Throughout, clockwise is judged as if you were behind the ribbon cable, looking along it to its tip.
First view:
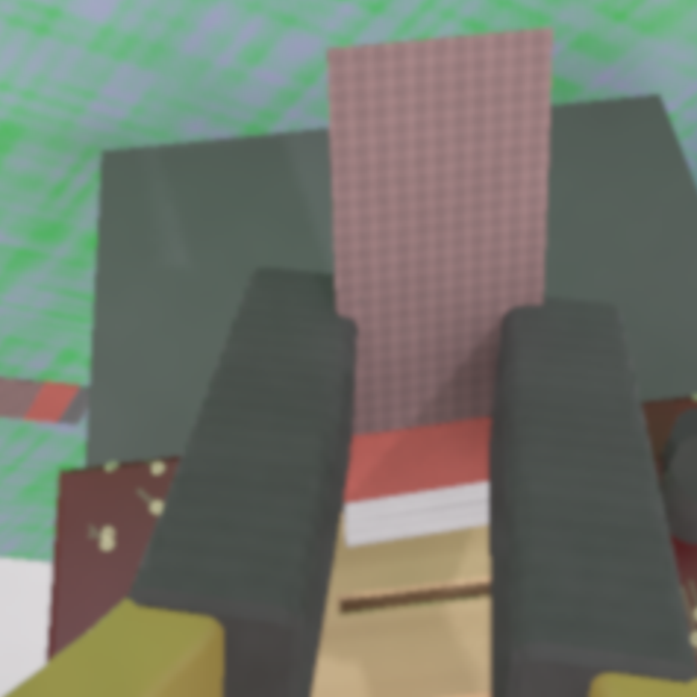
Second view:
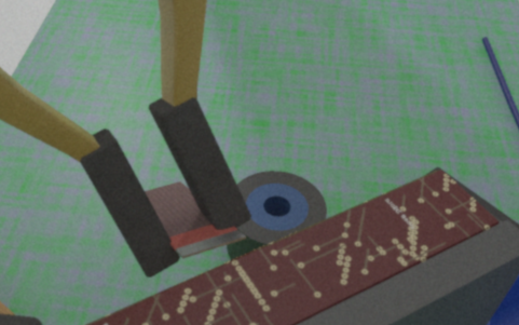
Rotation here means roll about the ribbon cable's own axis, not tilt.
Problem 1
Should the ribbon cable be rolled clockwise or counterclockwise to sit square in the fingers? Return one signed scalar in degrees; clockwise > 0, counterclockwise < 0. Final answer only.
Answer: 17
